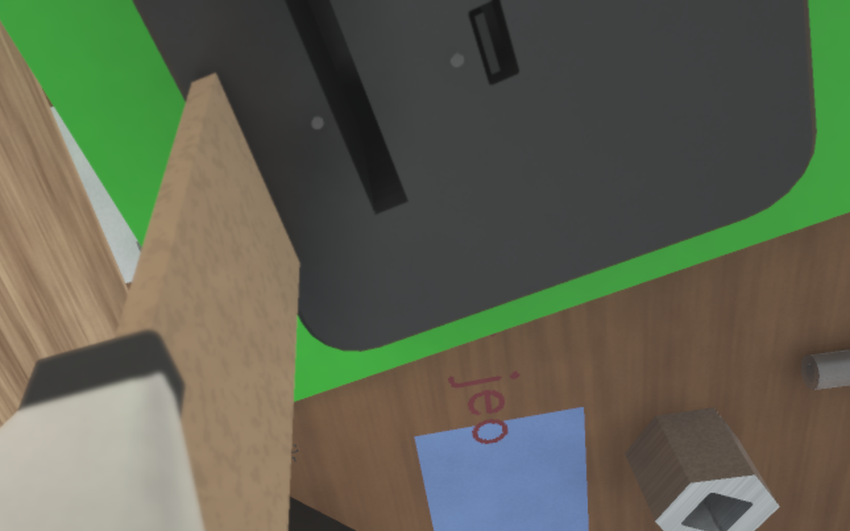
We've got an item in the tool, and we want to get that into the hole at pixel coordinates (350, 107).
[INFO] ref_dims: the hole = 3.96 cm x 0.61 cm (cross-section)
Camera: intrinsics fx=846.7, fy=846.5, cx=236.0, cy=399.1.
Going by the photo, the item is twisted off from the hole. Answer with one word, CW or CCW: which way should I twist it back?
CCW
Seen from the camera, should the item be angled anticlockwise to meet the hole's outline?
Yes
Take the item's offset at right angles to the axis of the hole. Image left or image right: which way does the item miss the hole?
Image left
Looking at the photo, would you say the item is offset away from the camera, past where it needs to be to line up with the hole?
Yes
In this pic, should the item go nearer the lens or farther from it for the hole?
Nearer
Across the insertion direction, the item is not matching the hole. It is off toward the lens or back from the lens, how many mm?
Back from the lens, 11.0 mm.
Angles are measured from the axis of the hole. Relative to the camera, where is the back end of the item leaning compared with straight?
Away from the camera
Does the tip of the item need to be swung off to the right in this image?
No.
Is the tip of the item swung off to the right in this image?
Yes.
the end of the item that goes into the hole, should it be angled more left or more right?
left
